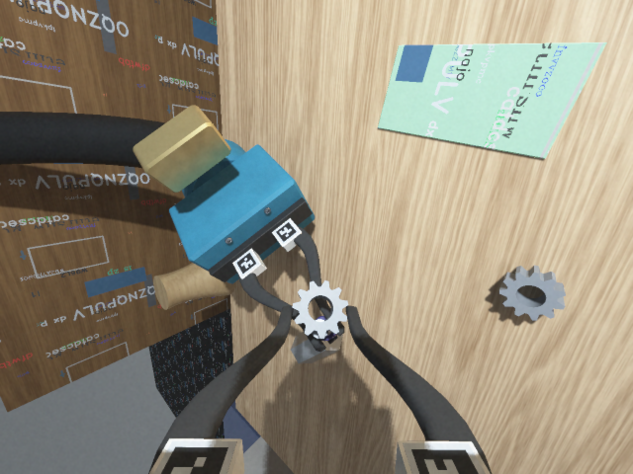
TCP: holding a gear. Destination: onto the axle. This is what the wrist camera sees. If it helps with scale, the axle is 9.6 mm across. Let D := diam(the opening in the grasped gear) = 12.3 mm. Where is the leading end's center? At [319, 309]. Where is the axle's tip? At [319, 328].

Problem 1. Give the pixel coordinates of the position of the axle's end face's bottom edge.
[319, 338]
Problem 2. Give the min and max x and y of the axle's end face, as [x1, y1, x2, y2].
[310, 319, 328, 338]
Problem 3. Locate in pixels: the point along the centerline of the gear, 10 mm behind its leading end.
[320, 308]
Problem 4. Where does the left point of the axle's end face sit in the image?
[310, 328]
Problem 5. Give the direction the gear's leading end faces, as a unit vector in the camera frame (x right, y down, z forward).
[-0.03, 0.32, 0.95]
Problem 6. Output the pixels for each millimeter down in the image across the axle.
2.0
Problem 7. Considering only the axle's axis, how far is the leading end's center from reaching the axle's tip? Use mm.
Hard to tell from nearly end-on: about 0 to 5 mm. A look from the side would settle it.
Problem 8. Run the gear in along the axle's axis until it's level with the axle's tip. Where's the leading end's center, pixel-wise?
[320, 309]
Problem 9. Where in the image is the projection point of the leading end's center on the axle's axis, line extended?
[318, 329]
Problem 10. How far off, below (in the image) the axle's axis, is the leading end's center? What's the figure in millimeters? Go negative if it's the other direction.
-9.6
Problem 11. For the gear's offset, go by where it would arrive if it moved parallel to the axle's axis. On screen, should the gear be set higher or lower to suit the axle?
lower
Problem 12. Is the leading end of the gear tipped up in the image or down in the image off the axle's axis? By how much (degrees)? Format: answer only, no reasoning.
0 degrees
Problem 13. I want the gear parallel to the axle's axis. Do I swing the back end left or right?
left
